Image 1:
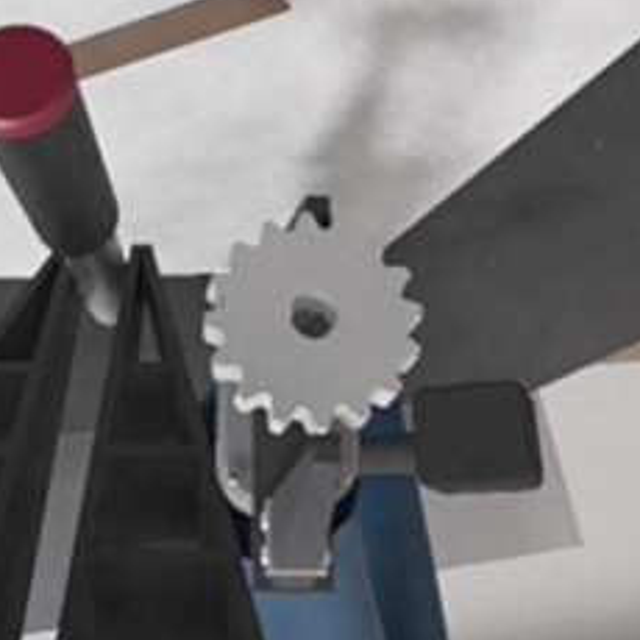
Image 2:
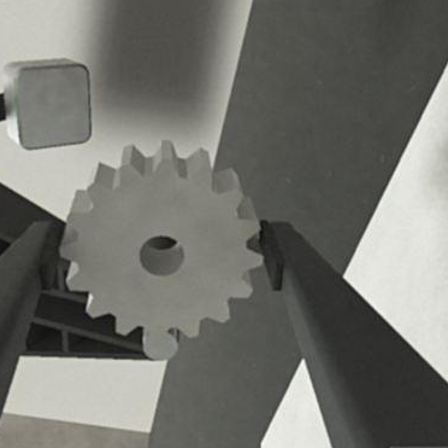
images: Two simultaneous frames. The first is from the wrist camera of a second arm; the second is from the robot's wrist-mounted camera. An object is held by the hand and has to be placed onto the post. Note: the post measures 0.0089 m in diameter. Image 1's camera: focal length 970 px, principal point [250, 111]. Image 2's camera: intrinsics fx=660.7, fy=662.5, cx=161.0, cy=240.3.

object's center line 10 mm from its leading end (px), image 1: [309, 328]
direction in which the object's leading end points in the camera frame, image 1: [0.04, -0.46, -0.89]
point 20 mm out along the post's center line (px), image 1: [126, 328]
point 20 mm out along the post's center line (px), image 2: [160, 393]
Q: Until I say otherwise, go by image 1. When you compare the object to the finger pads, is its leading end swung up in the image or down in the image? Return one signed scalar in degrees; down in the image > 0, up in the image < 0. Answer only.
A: 0
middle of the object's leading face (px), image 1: [313, 314]
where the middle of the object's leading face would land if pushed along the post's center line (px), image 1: [317, 298]
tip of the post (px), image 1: [113, 300]
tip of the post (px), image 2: [160, 346]
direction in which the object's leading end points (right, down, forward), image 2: [0.00, -0.43, 0.90]
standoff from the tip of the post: 11 mm
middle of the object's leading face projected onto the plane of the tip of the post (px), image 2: [161, 213]
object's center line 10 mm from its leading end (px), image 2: [161, 251]
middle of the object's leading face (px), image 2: [161, 231]
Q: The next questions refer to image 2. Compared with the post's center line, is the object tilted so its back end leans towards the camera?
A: no
